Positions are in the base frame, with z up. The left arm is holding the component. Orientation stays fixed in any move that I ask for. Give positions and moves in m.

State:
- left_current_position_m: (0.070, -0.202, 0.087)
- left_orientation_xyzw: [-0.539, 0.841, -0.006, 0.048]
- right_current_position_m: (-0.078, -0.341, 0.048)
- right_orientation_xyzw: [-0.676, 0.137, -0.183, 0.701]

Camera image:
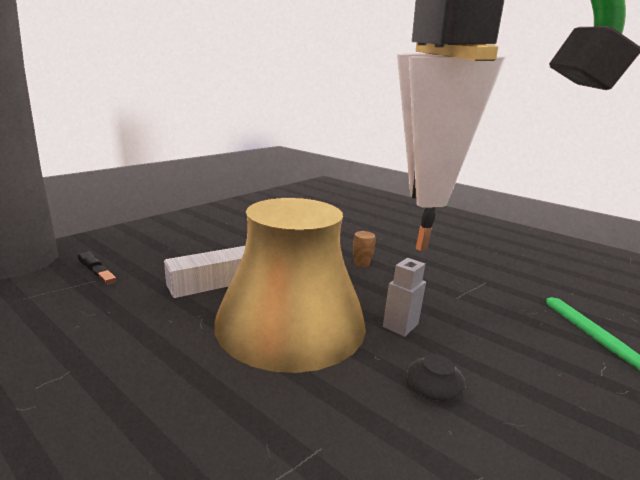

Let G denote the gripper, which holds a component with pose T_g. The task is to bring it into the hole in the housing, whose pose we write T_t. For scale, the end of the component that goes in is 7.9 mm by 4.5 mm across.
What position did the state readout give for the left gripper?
(0.070, -0.202, 0.087)
